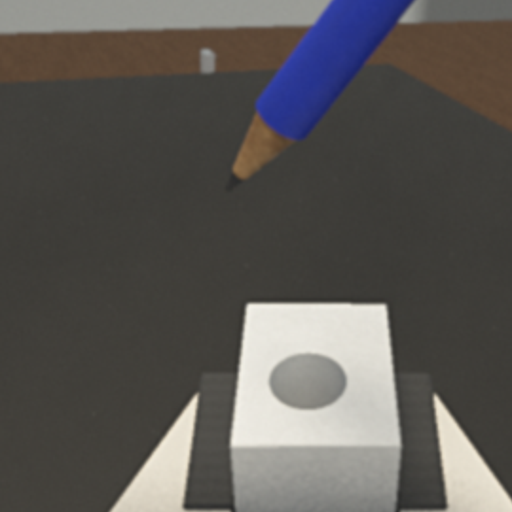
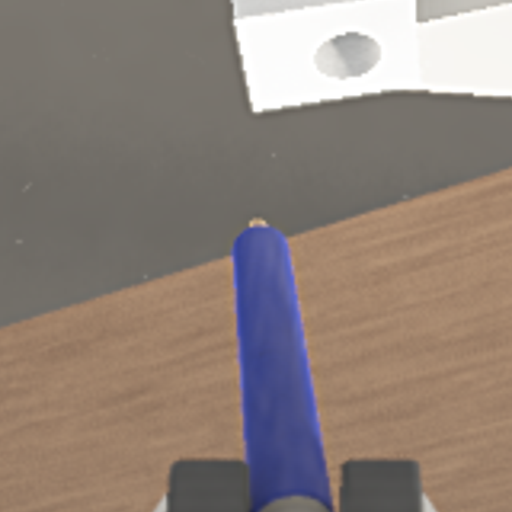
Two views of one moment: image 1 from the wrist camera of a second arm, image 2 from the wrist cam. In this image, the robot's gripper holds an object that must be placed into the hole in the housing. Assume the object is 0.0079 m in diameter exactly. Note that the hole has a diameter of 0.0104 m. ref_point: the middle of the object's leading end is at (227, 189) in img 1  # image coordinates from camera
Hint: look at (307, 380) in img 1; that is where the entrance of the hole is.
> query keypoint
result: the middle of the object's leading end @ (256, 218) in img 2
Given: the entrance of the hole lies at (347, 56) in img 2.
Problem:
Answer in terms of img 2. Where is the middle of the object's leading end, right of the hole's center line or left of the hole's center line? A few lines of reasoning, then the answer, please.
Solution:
Leading end at (256, 218), hole at (347, 56)
Gap along the axis ≈ 18.9 mm
Pushed straight in, it lands at (245, 121)
Its miss has a component of 111.2 px left
Scale that way ≈ 6.52 px/mm
Offset = 111.2 / 6.52 = 17.1 mm
=> left

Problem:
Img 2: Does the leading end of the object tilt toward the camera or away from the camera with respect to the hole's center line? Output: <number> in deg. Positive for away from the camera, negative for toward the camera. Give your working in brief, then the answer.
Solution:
If it were straight, the object would be seen about 54° from end-on
It's seen about 20° from end-on
Its tail end leans 54 - 20 = 34° toward the camera, so its leading end points away from the camera
=> +34

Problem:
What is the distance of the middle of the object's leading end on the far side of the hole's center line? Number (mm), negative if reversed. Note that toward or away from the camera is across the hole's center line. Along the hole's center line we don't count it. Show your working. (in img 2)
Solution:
Img 2: leading end at (256, 218), hole at (347, 56)
Img 1: leading end at (227, 189), hole at (307, 380)
Let g be the gap along the axis, d the offset away from img 2's camera, and s the offset to the right in img 2
s ≈ -17.0 mm
In img 2 it looks 21.0 mm out along the axis: 0.74 g + 0.67 d + 0.04 s = 21.0
In img 1 it looks -10.9 mm across the axis (right is positive): -1.0 d - 0.03 s = -10.9
Solving: g = 19.0 mm, d = 11.4 mm
=> +11.4
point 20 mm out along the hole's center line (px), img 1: (307, 259)
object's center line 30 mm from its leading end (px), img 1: (357, 20)
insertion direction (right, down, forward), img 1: [-0.01, 0.84, 0.54]
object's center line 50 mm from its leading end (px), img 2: (274, 368)
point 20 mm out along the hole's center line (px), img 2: (367, 160)
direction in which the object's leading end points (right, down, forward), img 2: [-0.08, -0.30, 0.95]
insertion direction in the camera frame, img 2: [-0.12, -0.78, 0.61]
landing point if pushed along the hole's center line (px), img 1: (234, 296)
